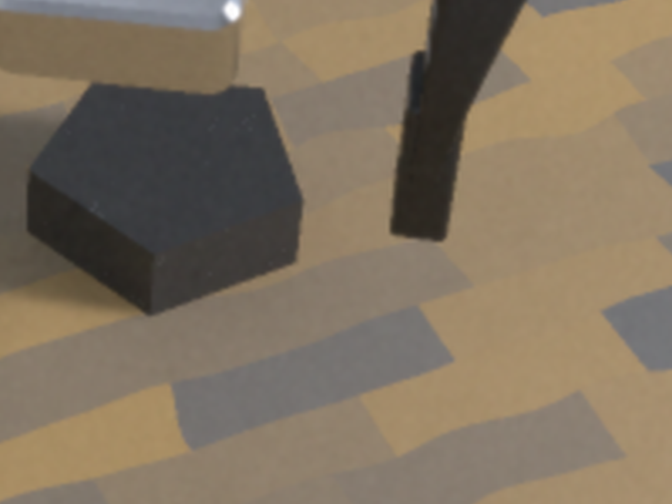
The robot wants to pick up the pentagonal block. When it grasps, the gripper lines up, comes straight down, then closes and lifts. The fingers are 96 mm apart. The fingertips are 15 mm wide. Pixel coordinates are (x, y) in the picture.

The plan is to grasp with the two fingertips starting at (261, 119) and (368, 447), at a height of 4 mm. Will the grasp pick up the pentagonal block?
No.
